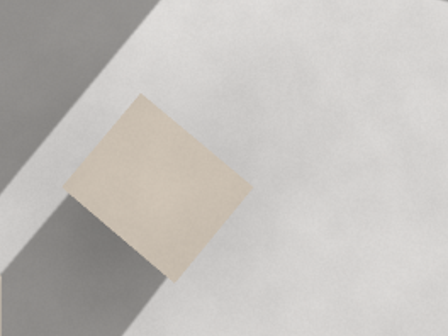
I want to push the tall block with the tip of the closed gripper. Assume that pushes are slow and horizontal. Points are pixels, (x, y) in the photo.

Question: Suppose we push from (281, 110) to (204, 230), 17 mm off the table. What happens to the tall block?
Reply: It slides, and turns clockwise by about 40° (seen from above).
